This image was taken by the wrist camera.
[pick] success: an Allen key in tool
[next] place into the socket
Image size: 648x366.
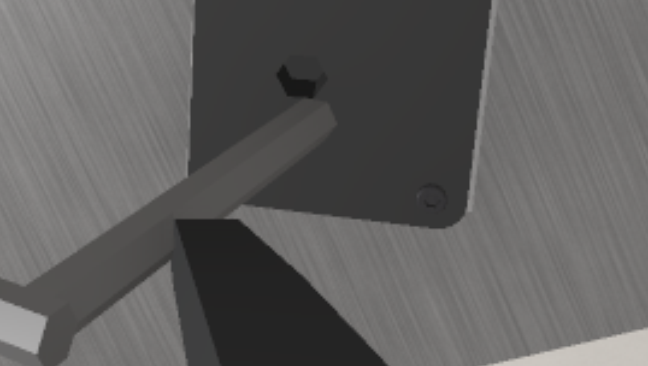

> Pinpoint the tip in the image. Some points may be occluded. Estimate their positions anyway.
[315, 118]

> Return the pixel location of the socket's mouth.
[301, 76]

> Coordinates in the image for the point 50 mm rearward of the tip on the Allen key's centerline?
[164, 228]

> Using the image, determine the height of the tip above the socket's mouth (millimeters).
1.2 mm

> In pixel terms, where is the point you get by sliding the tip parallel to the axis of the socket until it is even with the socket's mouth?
[316, 115]

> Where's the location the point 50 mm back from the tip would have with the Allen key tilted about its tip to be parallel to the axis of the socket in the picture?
[290, 267]

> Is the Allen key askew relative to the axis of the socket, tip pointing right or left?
Right

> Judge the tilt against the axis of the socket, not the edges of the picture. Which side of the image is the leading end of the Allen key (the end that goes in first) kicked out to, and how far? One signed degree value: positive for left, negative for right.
-19°

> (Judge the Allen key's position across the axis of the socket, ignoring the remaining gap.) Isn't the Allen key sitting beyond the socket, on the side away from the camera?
Yes
